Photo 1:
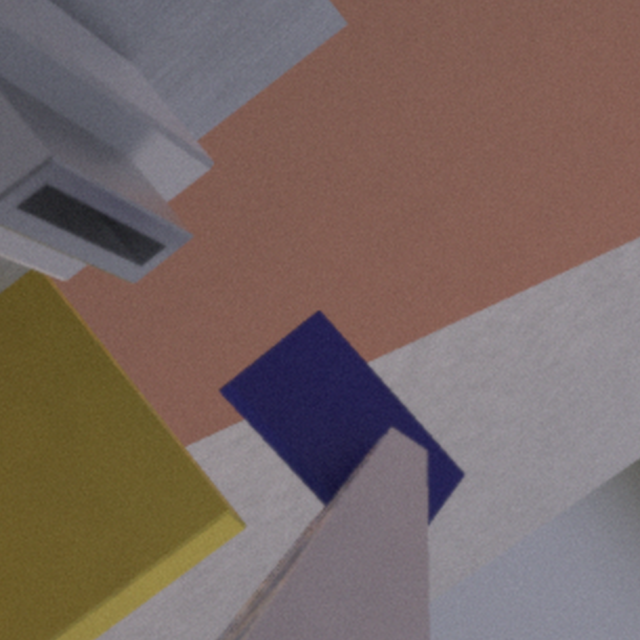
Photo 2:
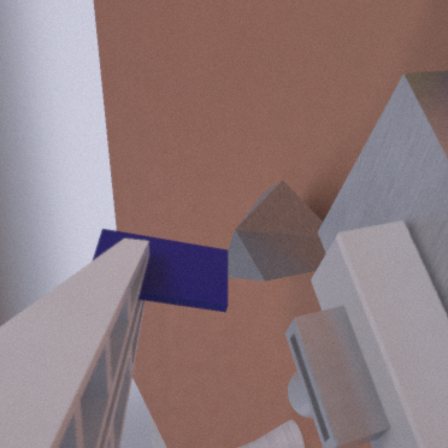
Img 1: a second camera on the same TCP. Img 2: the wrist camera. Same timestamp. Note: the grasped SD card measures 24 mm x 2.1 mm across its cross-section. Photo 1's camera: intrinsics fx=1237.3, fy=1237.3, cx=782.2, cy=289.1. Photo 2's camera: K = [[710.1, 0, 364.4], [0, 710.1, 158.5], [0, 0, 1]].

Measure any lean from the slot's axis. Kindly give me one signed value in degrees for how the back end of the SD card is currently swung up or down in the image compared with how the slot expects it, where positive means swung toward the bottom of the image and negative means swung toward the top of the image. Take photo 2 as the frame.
-21°

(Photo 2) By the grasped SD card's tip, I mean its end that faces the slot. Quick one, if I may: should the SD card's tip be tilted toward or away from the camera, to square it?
Away

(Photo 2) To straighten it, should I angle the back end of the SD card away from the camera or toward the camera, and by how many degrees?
Toward the camera, 6 degrees

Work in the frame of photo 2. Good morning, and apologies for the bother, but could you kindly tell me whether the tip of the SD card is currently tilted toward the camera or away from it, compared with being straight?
Toward

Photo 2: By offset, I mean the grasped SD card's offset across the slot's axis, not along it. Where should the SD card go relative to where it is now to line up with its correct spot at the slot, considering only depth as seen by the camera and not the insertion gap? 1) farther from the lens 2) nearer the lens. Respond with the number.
2

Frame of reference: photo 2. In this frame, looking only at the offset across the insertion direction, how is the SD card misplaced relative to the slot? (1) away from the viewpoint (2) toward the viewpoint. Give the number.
1

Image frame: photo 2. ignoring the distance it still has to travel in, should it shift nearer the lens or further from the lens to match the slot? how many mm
nearer the lens, 10.6 mm

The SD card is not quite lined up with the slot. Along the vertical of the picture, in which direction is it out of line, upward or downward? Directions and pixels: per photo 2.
Upward

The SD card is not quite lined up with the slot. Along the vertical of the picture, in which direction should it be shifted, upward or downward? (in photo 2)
Downward

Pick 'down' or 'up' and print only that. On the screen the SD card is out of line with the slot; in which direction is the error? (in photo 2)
up
